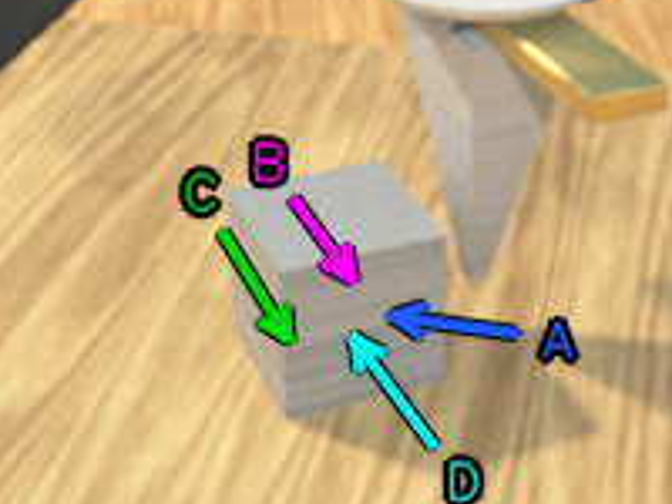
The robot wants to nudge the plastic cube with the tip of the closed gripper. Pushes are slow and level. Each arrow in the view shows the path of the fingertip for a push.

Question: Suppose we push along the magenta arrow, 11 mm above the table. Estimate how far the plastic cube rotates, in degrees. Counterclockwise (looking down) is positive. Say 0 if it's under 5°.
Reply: -7
